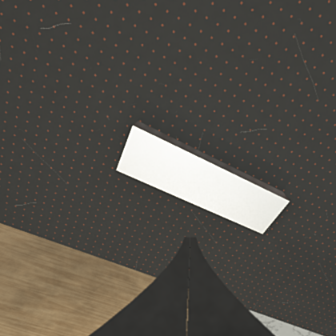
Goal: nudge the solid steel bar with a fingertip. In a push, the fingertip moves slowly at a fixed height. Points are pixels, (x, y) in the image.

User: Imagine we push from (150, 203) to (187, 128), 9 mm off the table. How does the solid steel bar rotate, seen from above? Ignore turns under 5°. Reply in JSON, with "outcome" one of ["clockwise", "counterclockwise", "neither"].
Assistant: {"outcome": "clockwise"}
